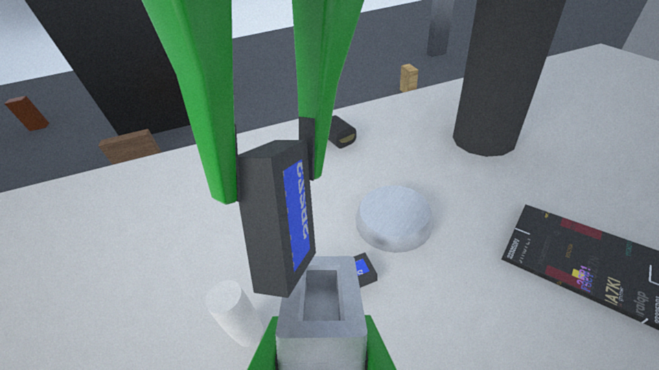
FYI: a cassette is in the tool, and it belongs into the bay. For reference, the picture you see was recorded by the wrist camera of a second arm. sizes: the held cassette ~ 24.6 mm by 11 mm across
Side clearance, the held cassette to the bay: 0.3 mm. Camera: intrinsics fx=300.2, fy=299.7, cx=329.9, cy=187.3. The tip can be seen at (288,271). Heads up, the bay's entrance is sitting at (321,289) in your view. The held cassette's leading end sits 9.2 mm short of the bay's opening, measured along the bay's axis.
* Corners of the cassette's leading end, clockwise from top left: (287,250), (316,253), (288,298), (253,293)

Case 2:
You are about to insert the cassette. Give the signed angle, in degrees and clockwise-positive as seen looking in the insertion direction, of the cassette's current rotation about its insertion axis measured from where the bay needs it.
+17°
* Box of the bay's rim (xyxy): [302, 267, 340, 317]

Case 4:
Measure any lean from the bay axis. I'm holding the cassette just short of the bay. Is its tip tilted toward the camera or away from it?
Toward the camera.

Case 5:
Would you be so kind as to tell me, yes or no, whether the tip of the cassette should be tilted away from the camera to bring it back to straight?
Yes
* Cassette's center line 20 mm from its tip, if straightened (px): (285,215)

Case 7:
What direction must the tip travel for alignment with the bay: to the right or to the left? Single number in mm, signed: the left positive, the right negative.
-11.0

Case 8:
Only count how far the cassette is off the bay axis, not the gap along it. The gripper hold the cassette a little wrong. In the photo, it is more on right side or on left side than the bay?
Left side
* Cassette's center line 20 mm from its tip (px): (281,214)

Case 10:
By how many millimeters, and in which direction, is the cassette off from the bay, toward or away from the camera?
1.5 mm toward the camera

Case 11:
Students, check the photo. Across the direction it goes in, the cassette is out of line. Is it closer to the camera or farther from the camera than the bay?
Closer
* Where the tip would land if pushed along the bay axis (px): (289,294)

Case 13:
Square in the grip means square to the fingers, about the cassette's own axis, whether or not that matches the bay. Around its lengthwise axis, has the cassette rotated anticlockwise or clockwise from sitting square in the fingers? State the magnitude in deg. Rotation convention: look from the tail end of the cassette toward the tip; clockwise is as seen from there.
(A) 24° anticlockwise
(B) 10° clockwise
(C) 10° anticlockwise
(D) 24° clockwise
A
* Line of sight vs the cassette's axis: 57°
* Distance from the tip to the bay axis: 11.1 mm
